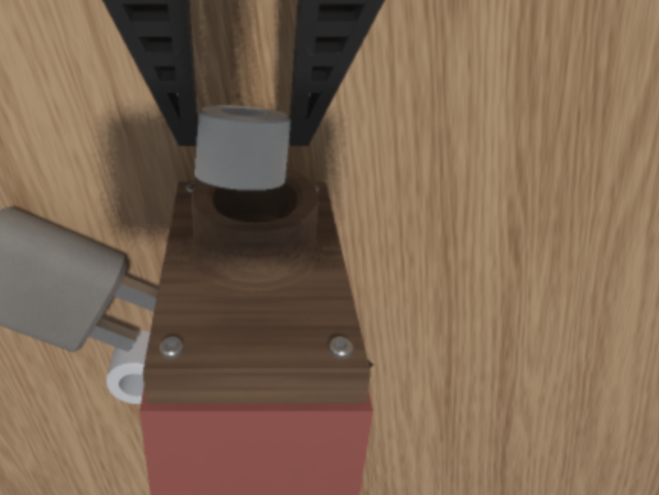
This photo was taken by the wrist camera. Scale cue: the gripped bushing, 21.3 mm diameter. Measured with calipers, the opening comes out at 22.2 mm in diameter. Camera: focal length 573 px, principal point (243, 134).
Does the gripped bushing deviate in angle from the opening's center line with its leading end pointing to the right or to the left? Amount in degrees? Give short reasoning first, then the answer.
Leading end at (239, 176)
10 mm back along its center line: (243, 135)
If it were straight, that would be at (239, 139)
The difference has a component of 3.4 px to the right
At about 4.32 px/mm, that's 3.4 / 4.32 = 0.8 mm
Its rear end leans asin(0.8 / 10) = 5° that way, so its leading end points to the left
Answer: 5° left
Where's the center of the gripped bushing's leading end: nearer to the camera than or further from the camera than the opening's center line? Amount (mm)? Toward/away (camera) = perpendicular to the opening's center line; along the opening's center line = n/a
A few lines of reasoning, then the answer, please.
Leading end at (239, 176), opening at (254, 193)
Gap along the axis ≈ 10.0 mm
Pushed straight in, it lands at (239, 211)
Its miss has a component of 17.7 px nearer to the camera
Scale that way ≈ 2.28 px/mm
Offset = 17.7 / 2.28 = 7.8 mm
Answer: 7.8 mm nearer
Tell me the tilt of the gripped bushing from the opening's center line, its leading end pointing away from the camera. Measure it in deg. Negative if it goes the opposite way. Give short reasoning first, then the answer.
Leading end at (239, 176)
10 mm back along its center line: (243, 135)
If it were straight, that would be at (239, 139)
The difference has a component of 6.0 px further from the camera
At about 2.05 px/mm, that's 6.0 / 2.05 = 2.9 mm
Its rear end leans asin(2.9 / 10) = 17° that way, so its leading end points nearer to the camera
Answer: -17
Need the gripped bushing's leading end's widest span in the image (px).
90
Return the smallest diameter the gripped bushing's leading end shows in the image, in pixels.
23
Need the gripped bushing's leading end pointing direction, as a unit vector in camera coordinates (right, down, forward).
[-0.08, 0.98, 0.19]
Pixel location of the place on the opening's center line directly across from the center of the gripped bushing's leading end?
(255, 160)
